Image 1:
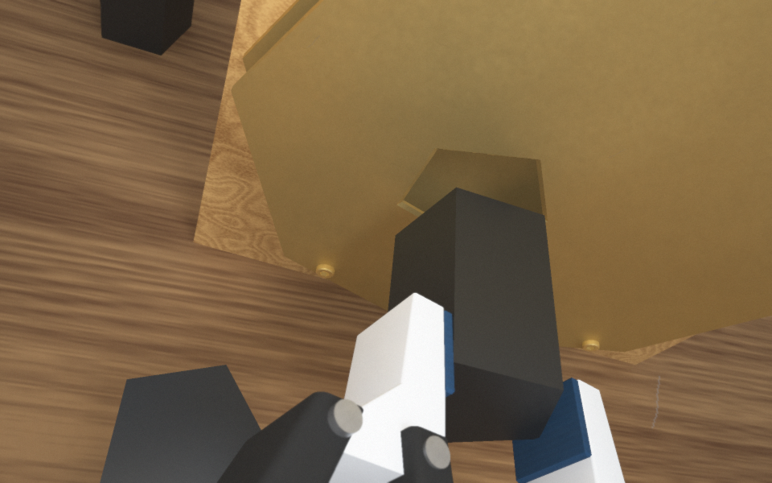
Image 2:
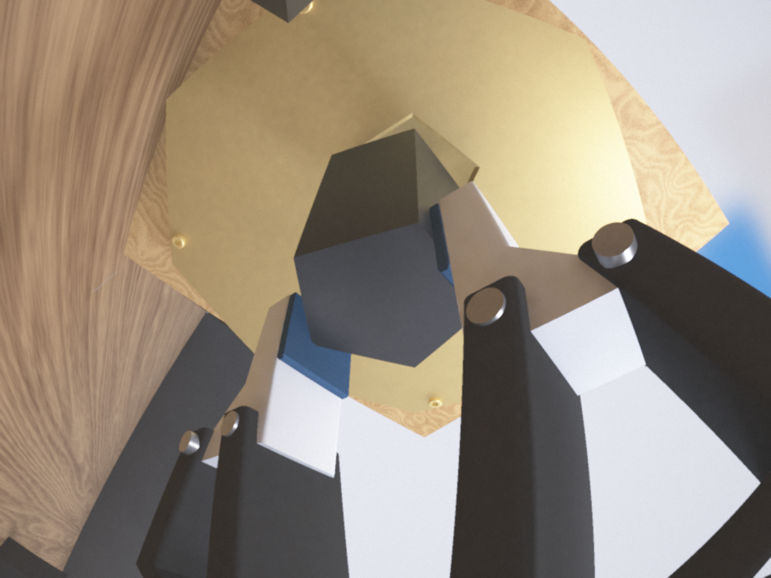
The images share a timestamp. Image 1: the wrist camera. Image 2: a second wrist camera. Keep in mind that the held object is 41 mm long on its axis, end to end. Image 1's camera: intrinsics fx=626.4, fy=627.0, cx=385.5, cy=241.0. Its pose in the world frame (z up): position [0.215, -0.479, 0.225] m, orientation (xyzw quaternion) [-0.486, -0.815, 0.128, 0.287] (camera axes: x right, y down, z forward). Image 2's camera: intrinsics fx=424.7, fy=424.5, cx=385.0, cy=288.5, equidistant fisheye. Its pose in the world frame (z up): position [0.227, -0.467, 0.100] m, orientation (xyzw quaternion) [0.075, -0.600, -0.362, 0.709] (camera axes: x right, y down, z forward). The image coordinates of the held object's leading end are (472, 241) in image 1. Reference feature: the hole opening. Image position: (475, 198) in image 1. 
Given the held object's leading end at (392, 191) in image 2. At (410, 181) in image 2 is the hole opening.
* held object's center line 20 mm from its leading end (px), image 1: (472, 313)
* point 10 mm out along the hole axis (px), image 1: (474, 233)
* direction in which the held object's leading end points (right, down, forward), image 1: [0.08, -0.76, 0.65]
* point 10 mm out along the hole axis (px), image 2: (406, 197)
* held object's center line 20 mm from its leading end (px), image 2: (389, 236)
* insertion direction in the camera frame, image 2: [0.15, -0.61, 0.78]
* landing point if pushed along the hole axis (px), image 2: (397, 177)
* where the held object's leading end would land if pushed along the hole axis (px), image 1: (473, 207)
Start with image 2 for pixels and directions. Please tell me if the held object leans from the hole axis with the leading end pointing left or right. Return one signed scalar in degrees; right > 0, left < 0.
-7
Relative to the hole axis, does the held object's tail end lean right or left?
right
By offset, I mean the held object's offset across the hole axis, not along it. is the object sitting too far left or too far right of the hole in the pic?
too far left
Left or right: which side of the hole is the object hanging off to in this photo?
left
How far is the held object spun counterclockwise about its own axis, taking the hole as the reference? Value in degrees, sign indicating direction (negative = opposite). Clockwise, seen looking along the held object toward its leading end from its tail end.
-16
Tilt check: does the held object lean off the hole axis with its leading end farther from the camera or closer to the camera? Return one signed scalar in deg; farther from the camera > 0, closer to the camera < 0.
-2
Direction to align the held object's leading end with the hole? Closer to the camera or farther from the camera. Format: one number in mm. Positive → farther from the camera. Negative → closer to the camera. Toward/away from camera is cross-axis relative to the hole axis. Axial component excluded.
0
